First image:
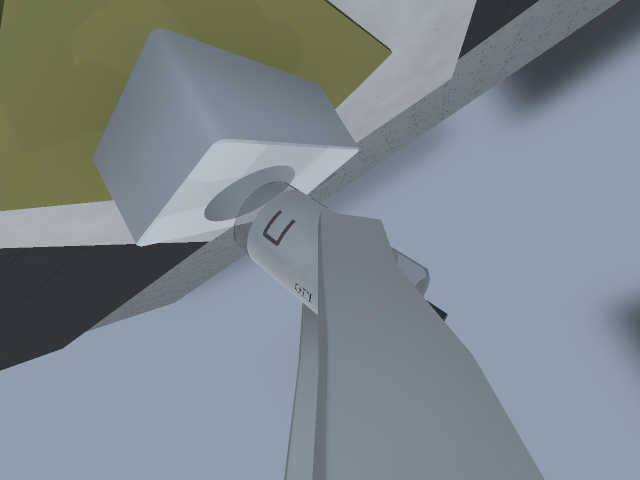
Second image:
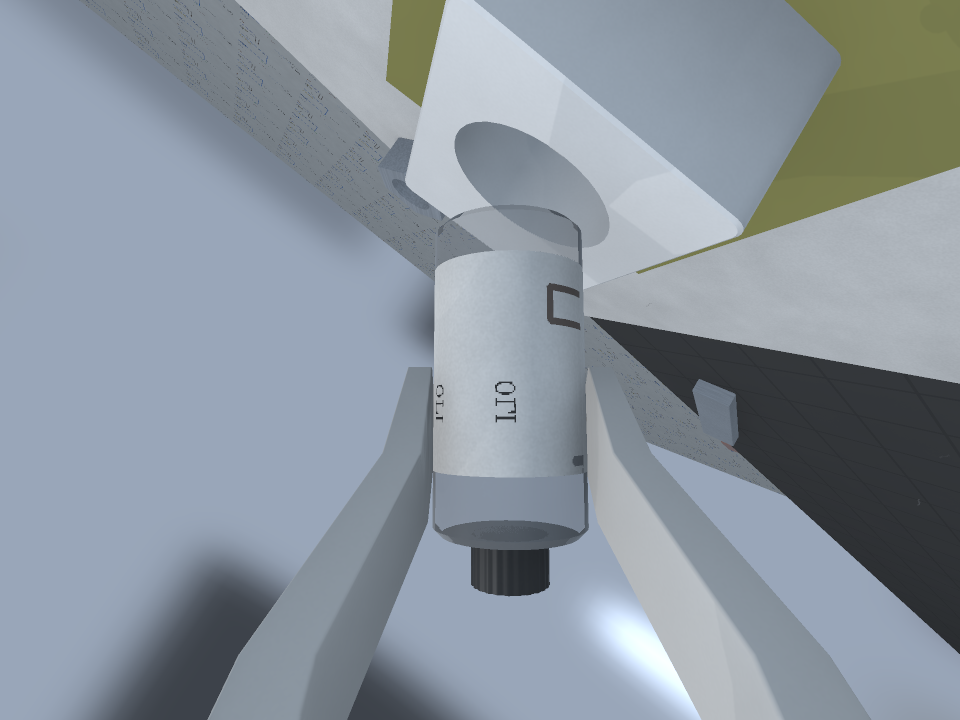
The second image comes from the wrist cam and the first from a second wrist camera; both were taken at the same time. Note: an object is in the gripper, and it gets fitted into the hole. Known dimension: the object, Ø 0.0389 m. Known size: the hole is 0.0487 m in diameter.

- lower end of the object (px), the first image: (265, 216)
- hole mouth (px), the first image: (251, 195)
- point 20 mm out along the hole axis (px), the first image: (271, 230)
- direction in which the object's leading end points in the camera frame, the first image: [-0.72, -0.50, 0.48]
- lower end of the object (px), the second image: (507, 231)
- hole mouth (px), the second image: (529, 191)
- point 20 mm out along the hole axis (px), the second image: (490, 250)
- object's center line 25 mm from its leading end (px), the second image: (508, 323)
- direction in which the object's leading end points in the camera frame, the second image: [0.00, -0.99, 0.12]
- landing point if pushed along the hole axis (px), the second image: (533, 193)
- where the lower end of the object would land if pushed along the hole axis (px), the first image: (252, 193)
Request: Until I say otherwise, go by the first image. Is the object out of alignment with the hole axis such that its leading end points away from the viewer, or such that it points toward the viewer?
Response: away
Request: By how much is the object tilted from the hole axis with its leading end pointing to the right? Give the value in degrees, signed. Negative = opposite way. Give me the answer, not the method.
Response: -19
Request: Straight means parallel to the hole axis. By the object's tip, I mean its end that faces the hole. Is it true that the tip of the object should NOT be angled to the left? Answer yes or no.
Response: yes
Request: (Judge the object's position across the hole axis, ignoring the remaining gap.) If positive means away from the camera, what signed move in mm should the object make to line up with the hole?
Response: +1.1 mm
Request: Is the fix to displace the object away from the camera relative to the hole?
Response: Yes
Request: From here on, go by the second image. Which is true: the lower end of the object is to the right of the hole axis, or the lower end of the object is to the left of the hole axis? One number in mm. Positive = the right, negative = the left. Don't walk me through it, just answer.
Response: 1.2
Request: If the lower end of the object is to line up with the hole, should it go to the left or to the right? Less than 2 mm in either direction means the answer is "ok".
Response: ok
